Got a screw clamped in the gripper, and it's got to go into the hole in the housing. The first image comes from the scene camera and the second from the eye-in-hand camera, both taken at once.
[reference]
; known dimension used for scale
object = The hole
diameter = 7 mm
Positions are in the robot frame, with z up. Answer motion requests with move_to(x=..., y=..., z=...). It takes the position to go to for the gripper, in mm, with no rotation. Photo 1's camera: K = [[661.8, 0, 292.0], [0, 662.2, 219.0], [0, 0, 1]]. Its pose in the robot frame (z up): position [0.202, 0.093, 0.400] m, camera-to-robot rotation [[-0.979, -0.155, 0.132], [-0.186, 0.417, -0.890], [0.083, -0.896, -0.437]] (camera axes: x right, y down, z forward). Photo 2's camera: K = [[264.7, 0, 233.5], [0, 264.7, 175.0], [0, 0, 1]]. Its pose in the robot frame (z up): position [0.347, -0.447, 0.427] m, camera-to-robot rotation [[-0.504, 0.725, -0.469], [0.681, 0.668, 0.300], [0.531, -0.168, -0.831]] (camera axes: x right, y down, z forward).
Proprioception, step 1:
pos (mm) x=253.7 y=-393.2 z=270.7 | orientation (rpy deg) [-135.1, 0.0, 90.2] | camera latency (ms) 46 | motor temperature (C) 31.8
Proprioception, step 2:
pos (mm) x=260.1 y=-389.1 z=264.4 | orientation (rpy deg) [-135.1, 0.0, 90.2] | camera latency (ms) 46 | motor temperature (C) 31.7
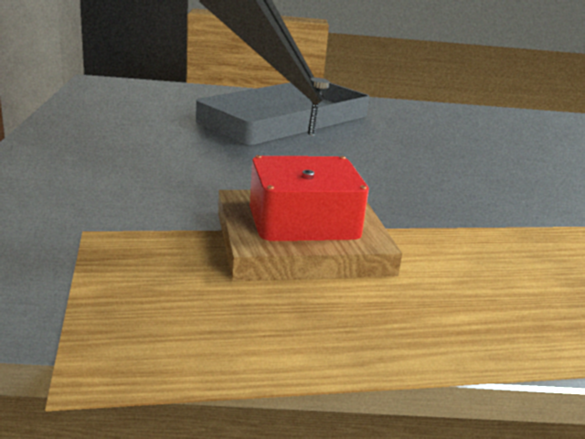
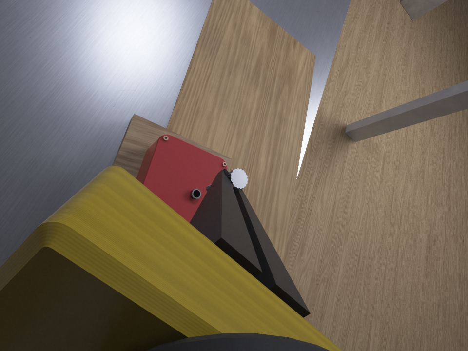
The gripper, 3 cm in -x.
move_to(x=230.1, y=-389.1, z=264.4)
